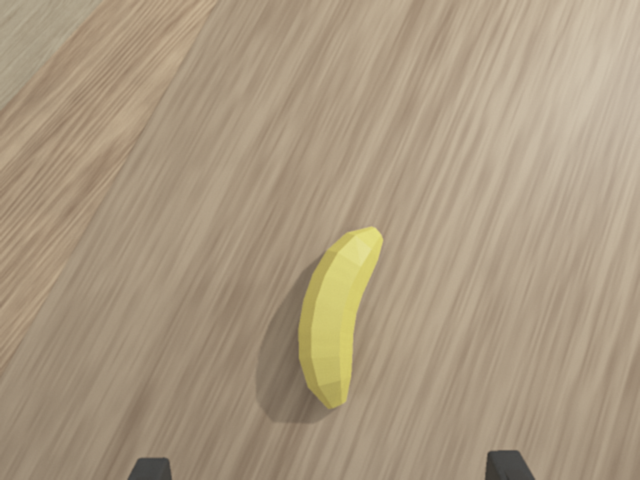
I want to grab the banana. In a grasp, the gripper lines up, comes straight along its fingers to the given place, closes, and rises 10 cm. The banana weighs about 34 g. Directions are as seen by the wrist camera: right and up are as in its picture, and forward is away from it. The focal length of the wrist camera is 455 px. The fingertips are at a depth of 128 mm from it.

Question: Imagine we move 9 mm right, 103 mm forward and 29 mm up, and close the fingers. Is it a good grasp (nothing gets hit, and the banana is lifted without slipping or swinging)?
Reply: Yes.
